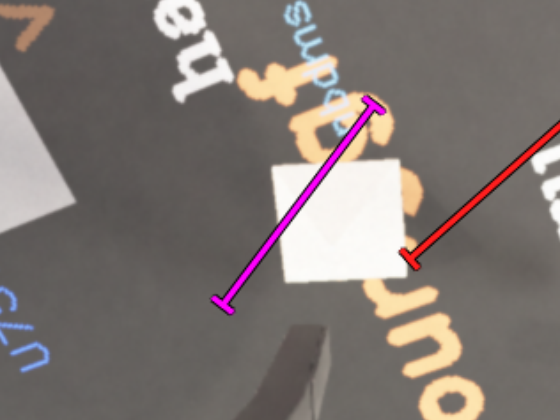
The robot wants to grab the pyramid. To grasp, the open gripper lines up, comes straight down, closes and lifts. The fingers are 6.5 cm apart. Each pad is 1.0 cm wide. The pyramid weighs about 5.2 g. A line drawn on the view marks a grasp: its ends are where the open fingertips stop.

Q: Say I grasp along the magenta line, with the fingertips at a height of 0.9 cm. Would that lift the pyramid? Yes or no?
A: No
